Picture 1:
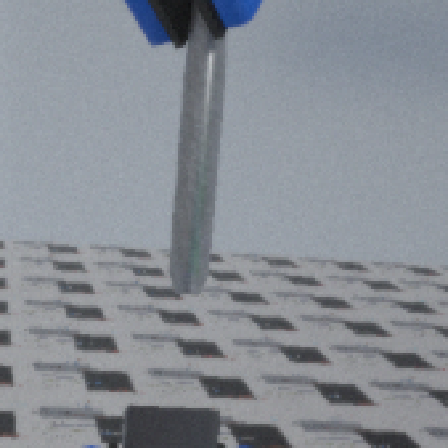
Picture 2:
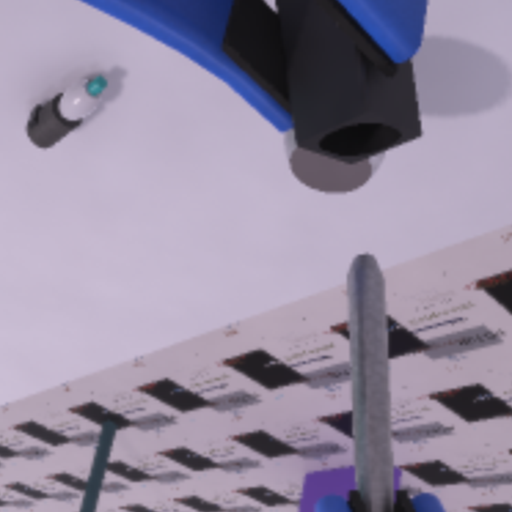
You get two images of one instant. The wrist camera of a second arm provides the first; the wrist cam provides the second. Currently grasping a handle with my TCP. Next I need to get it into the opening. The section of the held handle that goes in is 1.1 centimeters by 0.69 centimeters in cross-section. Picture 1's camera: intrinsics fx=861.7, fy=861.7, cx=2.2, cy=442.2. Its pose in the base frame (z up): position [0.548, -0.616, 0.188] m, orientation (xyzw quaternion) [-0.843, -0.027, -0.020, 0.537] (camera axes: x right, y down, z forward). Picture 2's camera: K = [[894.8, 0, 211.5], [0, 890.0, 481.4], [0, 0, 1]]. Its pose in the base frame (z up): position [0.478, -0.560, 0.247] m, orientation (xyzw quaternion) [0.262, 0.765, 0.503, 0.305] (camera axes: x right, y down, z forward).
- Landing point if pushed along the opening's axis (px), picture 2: (348, 143)
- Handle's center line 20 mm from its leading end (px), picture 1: (195, 191)
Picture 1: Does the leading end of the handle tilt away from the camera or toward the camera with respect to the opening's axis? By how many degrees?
10° away
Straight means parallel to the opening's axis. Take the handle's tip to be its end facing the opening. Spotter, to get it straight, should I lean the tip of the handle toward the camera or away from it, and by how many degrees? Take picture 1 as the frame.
Toward the camera, 10°
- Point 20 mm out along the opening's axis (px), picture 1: (174, 312)
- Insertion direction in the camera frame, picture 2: [-0.14, -0.99, 0.00]
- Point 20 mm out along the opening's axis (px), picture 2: (374, 238)
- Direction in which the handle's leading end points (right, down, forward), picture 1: [-0.05, 0.99, 0.15]
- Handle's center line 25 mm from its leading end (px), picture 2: (370, 380)
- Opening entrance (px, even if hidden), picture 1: (169, 411)
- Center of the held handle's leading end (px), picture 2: (365, 260)
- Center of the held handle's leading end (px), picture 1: (187, 294)
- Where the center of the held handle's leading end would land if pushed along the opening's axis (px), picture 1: (181, 411)
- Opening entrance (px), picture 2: (359, 140)
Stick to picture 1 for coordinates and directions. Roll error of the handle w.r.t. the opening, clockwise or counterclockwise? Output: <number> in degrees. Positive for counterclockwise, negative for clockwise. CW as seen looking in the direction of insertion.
-22
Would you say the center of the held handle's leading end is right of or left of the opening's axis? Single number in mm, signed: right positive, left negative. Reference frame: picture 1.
2.4
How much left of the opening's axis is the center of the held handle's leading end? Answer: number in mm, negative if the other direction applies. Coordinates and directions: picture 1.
-2.4
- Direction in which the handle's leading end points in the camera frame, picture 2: [-0.02, -0.99, 0.13]
